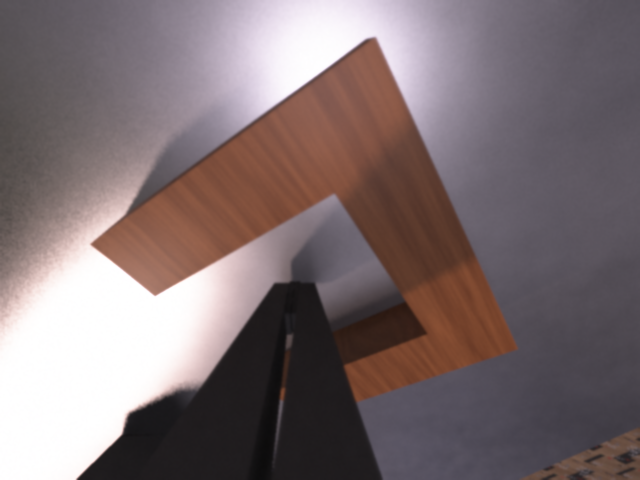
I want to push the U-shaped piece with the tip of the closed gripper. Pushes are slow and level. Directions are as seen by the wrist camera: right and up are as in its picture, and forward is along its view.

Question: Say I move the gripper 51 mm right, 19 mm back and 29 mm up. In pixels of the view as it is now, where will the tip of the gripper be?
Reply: (425, 223)

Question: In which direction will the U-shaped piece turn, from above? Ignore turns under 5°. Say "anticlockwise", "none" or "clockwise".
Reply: none

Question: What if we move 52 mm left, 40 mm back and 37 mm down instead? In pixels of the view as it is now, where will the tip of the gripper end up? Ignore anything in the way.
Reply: (118, 430)

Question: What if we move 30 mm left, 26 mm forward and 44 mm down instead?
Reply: (242, 366)
